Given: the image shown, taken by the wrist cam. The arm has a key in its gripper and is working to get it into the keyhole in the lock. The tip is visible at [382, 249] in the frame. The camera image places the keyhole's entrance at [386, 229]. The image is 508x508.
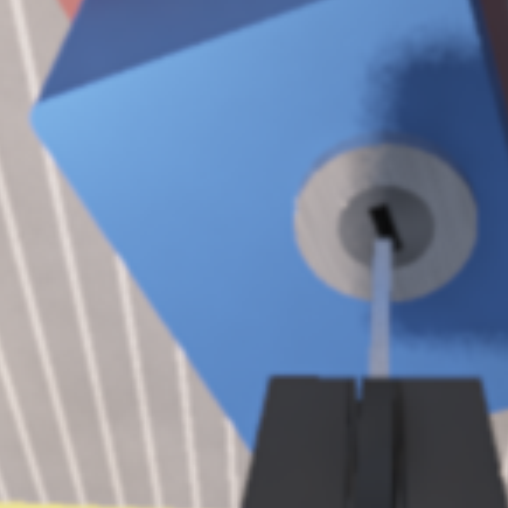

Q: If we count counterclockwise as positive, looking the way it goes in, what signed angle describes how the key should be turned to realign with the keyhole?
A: 19°

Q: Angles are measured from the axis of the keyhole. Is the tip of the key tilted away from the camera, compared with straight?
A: Yes

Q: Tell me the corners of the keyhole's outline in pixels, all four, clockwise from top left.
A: [366, 208], [386, 202], [404, 248], [385, 254]

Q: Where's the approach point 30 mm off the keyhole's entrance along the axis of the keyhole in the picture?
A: [388, 393]

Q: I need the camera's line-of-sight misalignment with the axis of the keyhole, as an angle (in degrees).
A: 34

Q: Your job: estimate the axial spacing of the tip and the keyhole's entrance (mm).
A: 5.5

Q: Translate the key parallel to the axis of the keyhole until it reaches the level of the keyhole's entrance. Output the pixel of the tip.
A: [382, 223]

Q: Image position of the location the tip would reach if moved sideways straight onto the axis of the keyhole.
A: [386, 255]

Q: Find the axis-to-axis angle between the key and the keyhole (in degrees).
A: 3
